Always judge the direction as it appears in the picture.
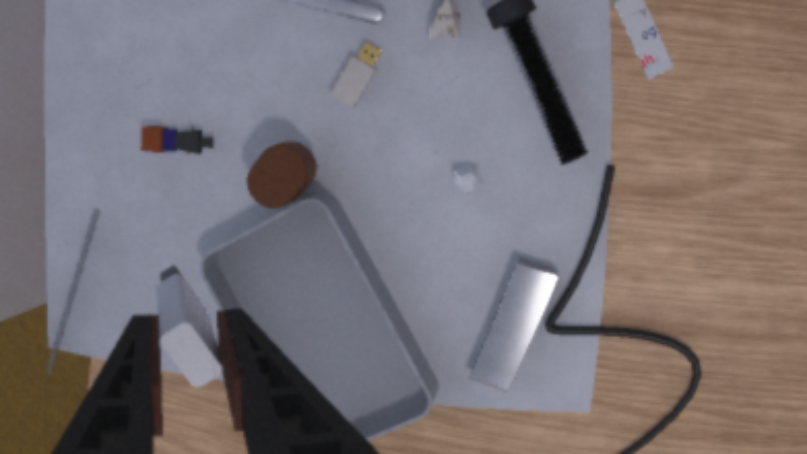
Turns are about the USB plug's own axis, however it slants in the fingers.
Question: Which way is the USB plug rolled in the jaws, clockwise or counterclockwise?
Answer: Counterclockwise
